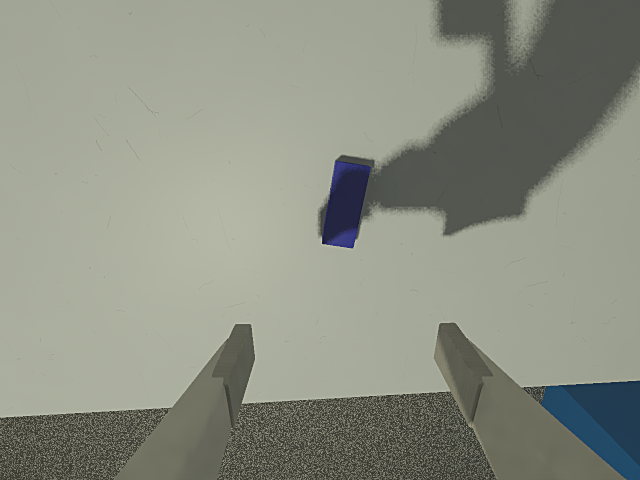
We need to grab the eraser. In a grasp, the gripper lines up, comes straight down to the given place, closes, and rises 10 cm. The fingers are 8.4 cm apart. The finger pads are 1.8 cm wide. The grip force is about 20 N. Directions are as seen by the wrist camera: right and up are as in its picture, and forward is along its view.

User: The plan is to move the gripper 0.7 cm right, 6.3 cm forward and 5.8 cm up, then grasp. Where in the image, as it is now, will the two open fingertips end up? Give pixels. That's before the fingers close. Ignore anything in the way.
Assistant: [285, 224] and [406, 223]

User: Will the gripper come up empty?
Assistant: Yes.

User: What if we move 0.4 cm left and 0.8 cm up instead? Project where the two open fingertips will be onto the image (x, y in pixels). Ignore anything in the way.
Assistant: [245, 324] and [428, 323]

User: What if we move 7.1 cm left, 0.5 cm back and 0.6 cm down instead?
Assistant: [89, 360] and [278, 359]

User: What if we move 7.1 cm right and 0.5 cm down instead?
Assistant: [407, 352] and [590, 351]

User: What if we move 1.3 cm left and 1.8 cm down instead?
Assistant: [224, 381] and [406, 380]

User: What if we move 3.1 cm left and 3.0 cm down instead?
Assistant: [187, 407] and [368, 406]

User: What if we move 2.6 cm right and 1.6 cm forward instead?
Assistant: [311, 330] and [473, 329]

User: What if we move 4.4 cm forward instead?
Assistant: [270, 315] and [405, 314]

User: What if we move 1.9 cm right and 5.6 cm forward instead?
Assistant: [302, 310] and [428, 310]
